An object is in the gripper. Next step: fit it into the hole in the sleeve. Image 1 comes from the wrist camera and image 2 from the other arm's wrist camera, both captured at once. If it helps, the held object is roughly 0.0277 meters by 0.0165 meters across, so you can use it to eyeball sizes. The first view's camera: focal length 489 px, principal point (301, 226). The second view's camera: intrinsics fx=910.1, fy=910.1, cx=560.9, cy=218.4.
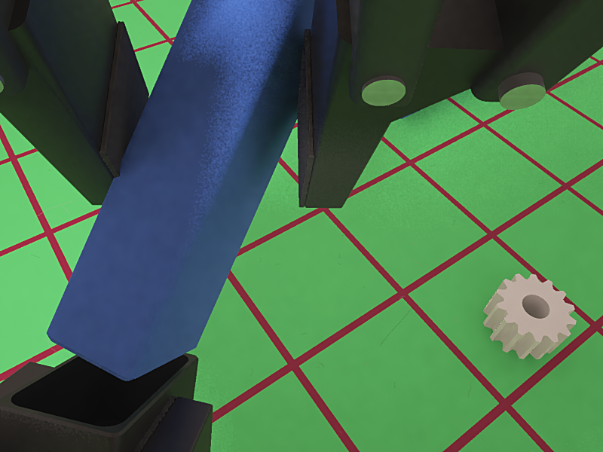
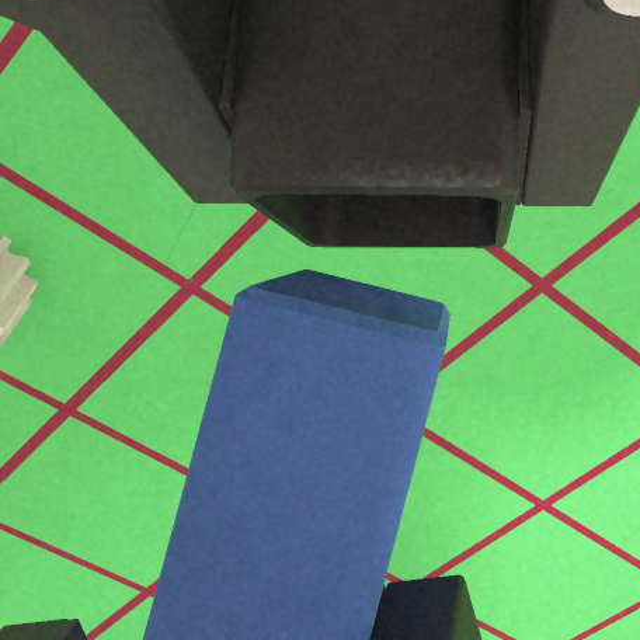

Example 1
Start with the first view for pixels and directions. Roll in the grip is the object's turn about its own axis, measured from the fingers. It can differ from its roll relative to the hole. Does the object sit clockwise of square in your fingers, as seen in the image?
Yes
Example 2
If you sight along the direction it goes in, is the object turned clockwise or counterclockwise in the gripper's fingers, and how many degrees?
Clockwise, 15 degrees
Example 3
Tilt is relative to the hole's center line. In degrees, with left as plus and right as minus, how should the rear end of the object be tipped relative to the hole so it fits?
+16°
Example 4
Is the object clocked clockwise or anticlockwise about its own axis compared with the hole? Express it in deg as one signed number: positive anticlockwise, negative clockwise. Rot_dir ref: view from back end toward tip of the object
-2
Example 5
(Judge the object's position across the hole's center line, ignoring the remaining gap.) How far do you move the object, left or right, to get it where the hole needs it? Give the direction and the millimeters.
2.4 mm left
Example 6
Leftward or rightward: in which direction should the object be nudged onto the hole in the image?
Leftward
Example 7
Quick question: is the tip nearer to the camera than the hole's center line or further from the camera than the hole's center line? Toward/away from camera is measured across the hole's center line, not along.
Nearer
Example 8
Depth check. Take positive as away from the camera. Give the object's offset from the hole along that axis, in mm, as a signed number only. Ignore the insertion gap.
-1.2
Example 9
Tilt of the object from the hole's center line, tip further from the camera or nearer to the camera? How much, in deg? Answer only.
Nearer, 1°
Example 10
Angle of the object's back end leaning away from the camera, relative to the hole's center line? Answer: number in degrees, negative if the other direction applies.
1
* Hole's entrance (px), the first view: (111, 375)
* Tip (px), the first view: (129, 344)
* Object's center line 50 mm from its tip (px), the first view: (241, 89)
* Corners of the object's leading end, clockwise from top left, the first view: (47, 339), (131, 317), (191, 349), (126, 382)
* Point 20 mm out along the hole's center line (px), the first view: (123, 269)
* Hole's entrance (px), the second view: (393, 225)
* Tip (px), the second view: (362, 295)
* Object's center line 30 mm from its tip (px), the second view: (276, 620)
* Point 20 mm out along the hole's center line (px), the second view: (388, 448)
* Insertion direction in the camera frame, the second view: [-0.01, -0.99, 0.16]
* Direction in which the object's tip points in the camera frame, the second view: [0.25, -0.97, 0.03]
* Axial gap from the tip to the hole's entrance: 6.5 mm
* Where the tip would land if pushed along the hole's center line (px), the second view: (364, 225)
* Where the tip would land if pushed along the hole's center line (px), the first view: (125, 378)
